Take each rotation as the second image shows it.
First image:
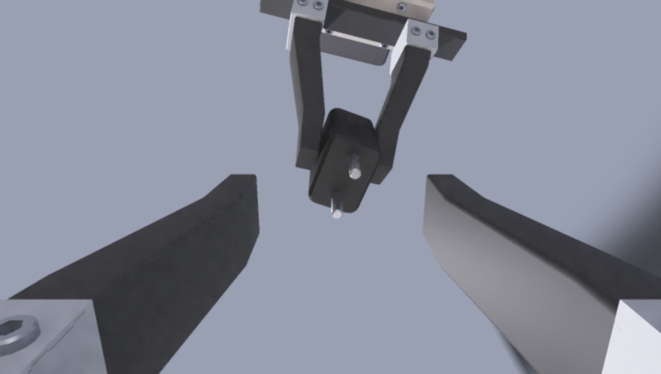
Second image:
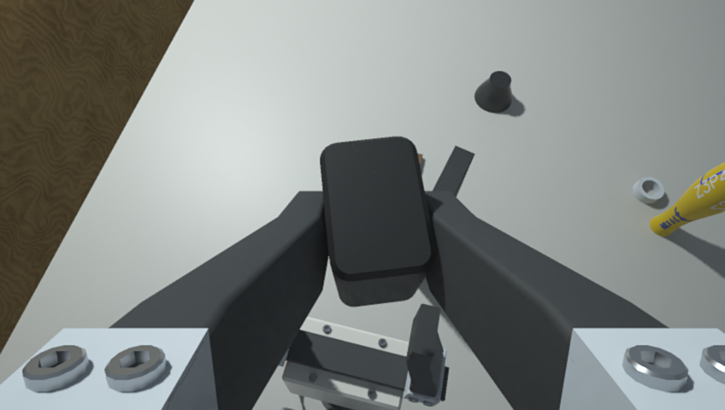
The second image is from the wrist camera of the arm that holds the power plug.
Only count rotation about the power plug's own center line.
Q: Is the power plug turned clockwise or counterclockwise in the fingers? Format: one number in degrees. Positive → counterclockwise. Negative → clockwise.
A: 7

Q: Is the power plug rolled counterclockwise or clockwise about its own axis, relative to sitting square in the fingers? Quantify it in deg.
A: 7° counterclockwise

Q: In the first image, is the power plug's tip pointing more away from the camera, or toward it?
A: toward
